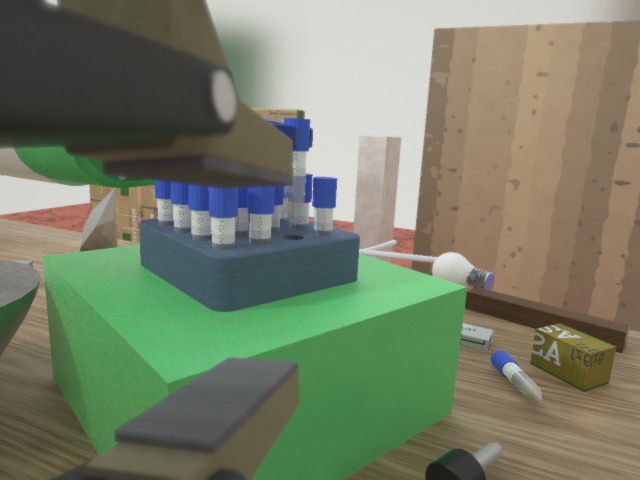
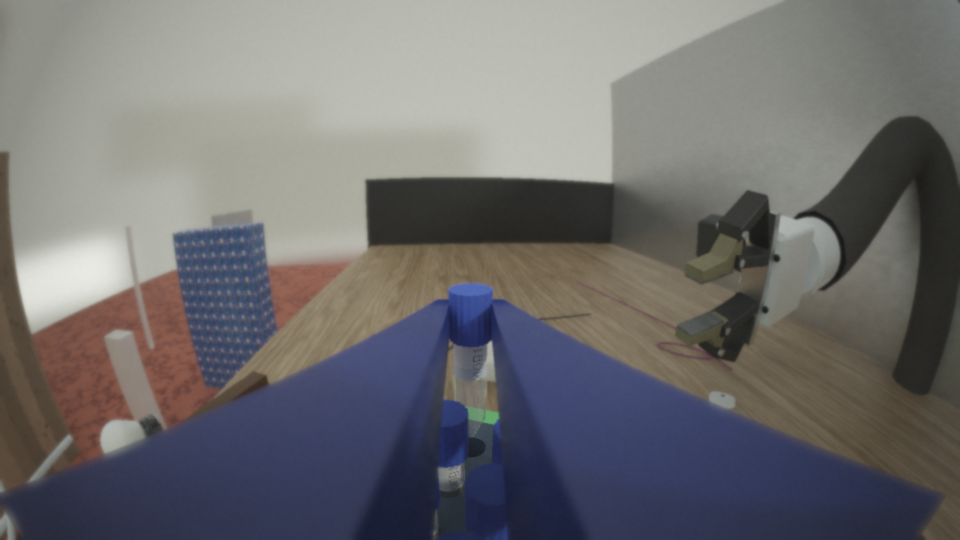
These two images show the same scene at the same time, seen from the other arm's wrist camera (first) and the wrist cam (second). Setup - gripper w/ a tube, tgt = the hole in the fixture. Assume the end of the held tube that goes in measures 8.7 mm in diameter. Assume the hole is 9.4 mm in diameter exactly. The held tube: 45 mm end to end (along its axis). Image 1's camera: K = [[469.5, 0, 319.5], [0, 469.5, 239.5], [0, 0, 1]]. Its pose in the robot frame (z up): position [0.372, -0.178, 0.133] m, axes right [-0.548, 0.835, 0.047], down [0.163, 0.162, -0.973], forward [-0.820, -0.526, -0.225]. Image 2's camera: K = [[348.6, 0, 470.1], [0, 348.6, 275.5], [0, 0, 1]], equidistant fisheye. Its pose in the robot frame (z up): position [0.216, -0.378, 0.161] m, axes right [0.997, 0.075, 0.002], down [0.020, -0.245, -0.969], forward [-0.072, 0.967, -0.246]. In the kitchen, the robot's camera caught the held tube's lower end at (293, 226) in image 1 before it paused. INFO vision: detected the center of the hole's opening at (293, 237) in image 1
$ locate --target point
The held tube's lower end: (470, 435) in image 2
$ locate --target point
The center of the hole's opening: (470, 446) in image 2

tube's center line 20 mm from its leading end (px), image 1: (295, 180)
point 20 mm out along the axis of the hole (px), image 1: (294, 191)
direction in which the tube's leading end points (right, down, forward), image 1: [-0.05, 0.97, 0.22]
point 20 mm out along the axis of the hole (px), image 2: (470, 394)
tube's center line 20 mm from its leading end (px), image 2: (470, 379)
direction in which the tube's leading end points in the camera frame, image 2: [0.00, 0.97, 0.25]
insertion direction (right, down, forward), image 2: [0.00, 0.97, 0.25]
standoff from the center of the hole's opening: 5 mm
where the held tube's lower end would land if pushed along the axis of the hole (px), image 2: (470, 446)
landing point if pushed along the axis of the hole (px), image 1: (293, 237)
